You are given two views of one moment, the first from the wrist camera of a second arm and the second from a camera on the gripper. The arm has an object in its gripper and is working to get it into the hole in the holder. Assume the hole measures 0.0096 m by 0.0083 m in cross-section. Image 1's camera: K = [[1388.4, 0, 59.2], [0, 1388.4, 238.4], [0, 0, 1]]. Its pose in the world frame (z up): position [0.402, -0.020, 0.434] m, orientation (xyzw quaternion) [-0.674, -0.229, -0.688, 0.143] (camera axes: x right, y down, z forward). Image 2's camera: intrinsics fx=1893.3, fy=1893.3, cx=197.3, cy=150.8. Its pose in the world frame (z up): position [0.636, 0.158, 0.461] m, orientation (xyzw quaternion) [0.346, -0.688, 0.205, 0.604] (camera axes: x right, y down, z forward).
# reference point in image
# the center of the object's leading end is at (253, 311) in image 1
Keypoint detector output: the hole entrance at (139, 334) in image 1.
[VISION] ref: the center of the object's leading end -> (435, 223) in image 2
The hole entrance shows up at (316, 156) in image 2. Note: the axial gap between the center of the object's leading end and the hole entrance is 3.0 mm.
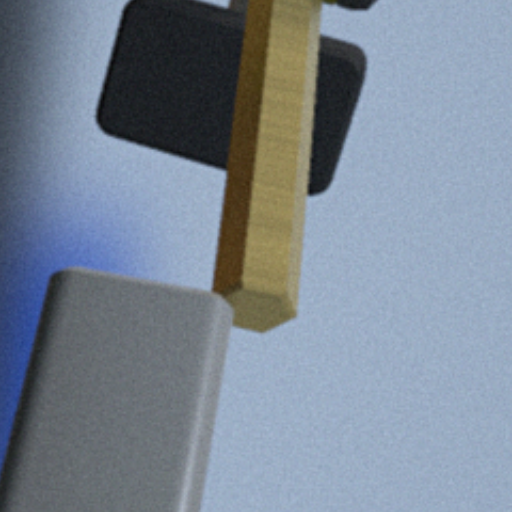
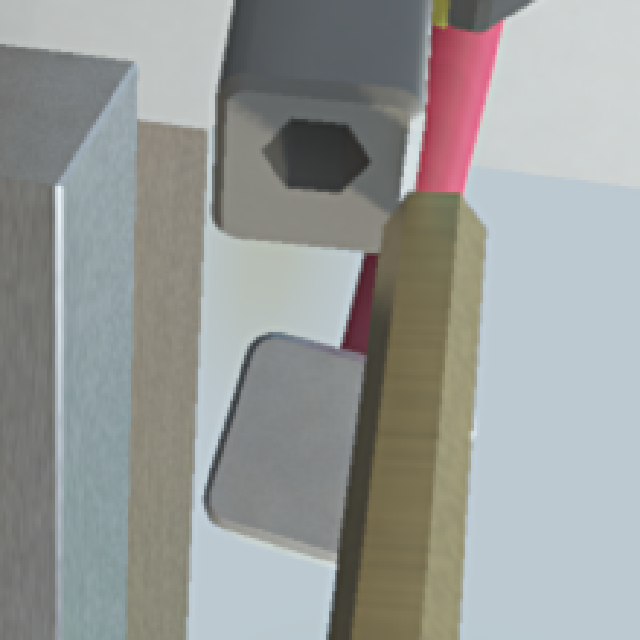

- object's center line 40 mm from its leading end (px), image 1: (282, 32)
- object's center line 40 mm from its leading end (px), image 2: (397, 585)
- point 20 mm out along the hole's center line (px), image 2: (294, 334)
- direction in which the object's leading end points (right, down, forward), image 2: [0.16, -0.58, 0.80]
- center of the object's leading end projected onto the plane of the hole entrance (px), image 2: (436, 198)
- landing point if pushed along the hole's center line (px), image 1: (248, 338)
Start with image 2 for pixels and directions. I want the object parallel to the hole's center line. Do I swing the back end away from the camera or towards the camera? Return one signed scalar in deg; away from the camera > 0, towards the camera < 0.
8
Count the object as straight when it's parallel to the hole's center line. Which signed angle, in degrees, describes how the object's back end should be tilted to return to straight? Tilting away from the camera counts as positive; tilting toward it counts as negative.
+8°
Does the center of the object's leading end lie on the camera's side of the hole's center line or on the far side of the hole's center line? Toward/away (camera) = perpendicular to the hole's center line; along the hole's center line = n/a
far side
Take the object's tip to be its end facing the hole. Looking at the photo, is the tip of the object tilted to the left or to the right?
To the right.
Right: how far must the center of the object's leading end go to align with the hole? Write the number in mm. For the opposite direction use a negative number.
-10
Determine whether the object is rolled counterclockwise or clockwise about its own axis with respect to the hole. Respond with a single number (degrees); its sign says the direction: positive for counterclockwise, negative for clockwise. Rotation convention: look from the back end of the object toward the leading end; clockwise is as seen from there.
8
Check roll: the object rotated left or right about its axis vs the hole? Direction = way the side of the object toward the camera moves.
left
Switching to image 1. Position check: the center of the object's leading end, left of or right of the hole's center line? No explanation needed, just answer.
right
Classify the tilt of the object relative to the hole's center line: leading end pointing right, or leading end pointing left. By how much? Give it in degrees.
right, 2°
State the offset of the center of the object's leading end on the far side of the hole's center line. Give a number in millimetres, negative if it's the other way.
-3
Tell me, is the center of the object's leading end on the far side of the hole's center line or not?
no
